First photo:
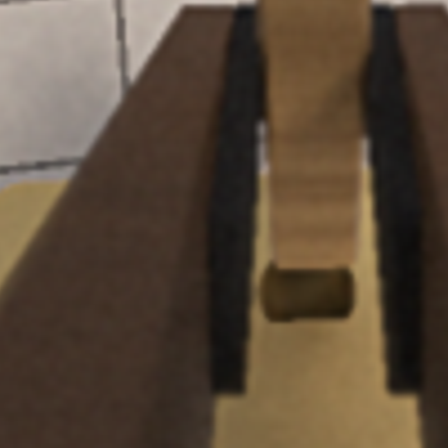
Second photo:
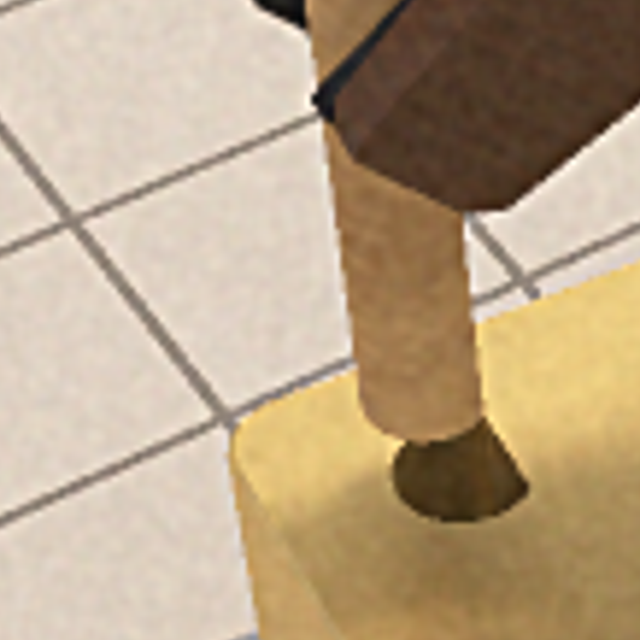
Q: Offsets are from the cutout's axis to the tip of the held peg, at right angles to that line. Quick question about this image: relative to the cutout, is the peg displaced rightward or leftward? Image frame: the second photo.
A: It's displaced leftward.
